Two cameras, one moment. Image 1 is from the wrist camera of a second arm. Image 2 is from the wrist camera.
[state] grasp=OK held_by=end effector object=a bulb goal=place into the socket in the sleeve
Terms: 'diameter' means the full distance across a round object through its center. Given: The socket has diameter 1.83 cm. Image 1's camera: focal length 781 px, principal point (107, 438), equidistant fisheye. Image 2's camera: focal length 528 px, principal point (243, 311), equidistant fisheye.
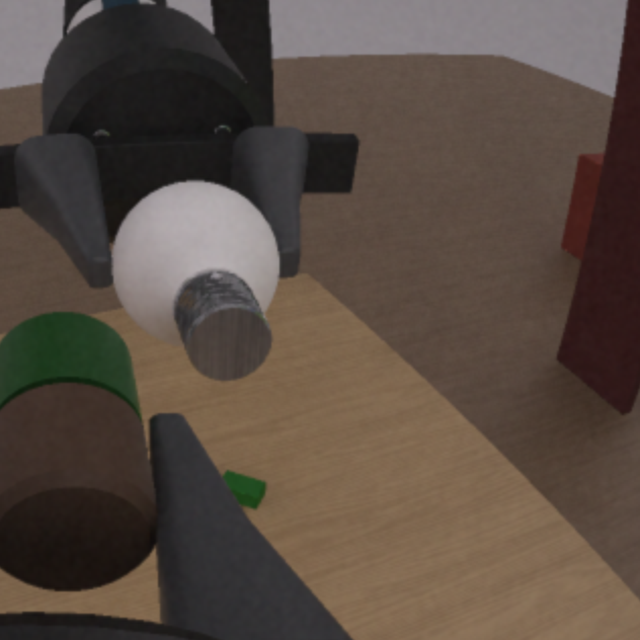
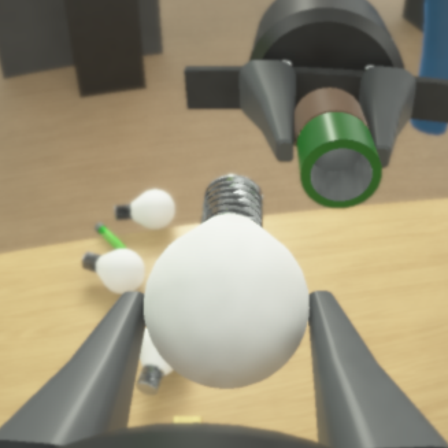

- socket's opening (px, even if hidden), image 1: (61, 372)
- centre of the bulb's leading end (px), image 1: (230, 345)
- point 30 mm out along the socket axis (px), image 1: (57, 286)
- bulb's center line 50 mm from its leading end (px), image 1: (188, 248)
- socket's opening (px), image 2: (341, 175)
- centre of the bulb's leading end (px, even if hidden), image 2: (233, 196)
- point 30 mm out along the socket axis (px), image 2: (355, 239)
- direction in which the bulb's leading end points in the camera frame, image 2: [0.03, -0.80, 0.60]
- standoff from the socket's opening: 8.0 mm
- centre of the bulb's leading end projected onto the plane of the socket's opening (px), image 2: (234, 181)
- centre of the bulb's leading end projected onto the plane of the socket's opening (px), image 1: (239, 370)
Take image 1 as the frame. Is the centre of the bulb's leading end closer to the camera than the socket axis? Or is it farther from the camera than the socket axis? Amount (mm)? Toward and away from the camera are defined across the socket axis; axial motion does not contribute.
farther, 7.6 mm
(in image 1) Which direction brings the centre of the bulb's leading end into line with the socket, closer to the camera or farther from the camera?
closer
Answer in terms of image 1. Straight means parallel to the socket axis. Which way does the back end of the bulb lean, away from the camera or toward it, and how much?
Away from the camera, 6 degrees.
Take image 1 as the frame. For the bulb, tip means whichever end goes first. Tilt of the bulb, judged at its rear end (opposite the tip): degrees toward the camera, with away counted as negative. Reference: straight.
-6°
